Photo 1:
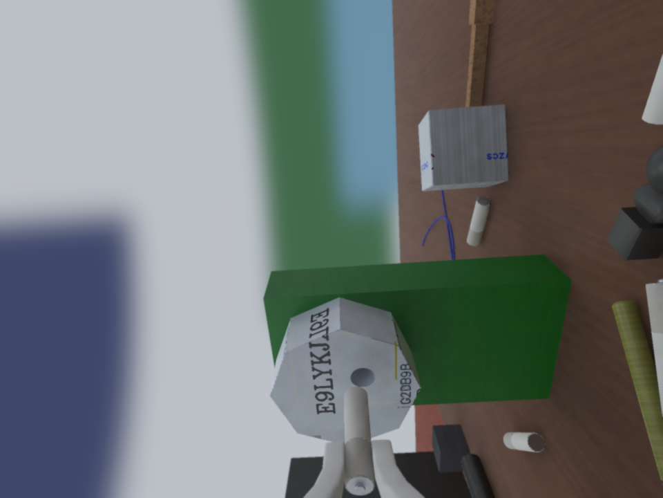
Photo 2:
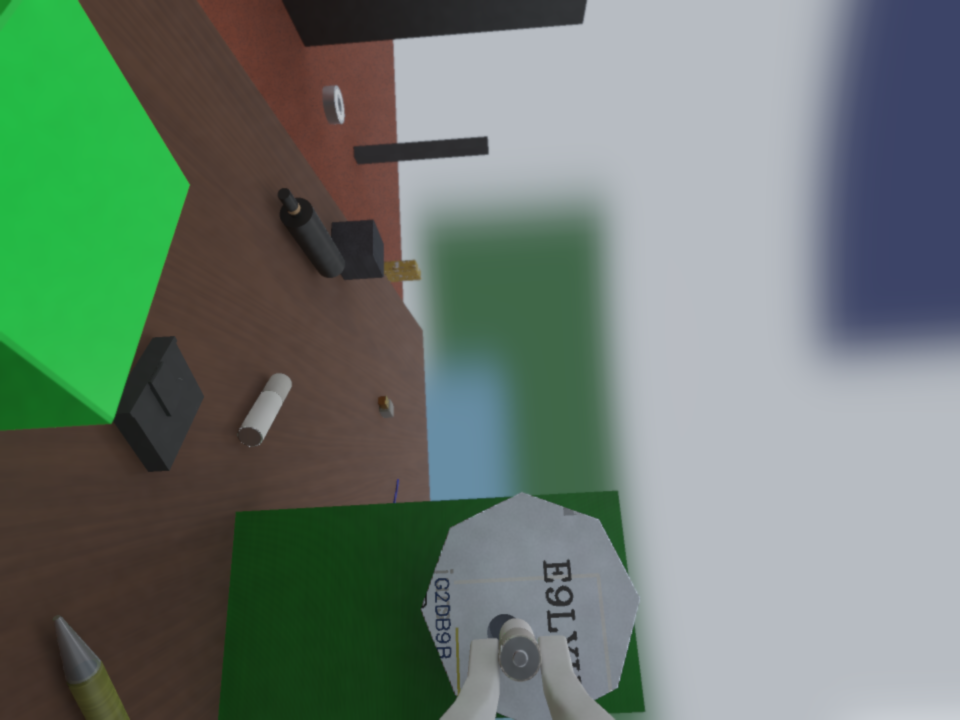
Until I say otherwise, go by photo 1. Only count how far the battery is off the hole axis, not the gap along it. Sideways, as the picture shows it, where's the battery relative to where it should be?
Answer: Too far left
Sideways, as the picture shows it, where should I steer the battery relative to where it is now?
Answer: Further right
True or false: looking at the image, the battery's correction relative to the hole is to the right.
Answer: True
